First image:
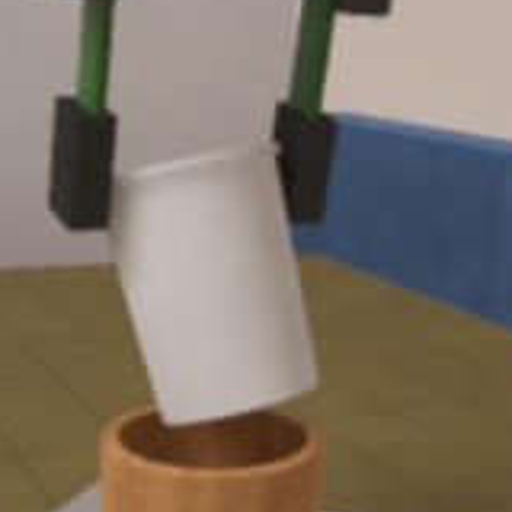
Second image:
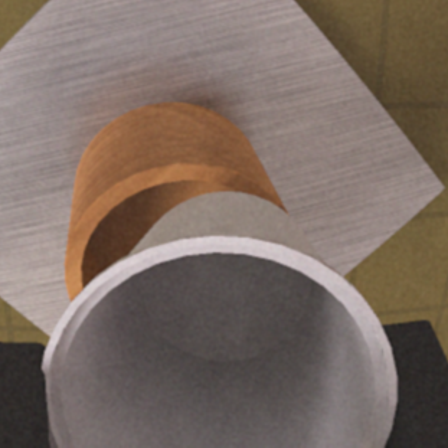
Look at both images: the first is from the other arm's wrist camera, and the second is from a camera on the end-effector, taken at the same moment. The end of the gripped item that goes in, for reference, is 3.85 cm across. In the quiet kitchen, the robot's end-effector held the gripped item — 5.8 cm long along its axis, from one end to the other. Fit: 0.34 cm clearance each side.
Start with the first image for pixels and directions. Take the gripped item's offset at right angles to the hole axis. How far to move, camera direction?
5.4 mm toward the camera.

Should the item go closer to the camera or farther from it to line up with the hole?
Closer

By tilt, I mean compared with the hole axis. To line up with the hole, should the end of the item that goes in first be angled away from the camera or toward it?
away

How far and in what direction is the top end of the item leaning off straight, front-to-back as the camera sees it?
10.3° away from the camera

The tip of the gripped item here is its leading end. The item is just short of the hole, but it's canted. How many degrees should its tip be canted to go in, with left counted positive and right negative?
+15.9°

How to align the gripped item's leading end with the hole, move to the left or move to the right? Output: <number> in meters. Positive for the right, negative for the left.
-0.0064
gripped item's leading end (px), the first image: (241, 400)
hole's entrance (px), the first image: (213, 435)
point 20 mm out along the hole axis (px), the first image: (216, 354)
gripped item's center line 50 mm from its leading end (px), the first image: (191, 200)
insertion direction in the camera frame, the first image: [-0.06, 0.98, 0.21]
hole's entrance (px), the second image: (183, 273)
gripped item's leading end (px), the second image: (225, 280)
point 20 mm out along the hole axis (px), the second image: (193, 327)
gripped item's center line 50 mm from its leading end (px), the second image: (218, 383)
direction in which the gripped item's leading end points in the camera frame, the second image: [0.18, -0.03, 0.98]
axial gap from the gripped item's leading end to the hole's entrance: 0.0070 m
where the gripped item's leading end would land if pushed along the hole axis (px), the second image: (220, 263)
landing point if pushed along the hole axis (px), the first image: (240, 428)

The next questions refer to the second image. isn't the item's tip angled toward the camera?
no

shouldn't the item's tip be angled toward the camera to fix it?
yes

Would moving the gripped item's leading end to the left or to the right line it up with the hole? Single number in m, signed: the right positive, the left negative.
-0.0083
